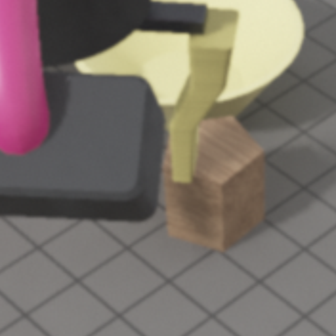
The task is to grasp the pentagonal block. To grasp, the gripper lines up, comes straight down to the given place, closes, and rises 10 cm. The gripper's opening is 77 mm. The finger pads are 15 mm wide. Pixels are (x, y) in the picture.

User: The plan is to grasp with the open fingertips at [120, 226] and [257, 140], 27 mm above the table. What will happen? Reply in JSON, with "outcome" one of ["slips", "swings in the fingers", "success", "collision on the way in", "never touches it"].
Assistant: {"outcome": "success"}
